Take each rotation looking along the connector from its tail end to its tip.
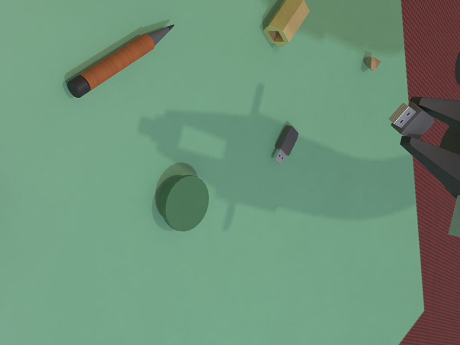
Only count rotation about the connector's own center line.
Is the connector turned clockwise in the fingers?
no

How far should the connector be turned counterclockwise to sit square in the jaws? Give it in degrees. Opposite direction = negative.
-31
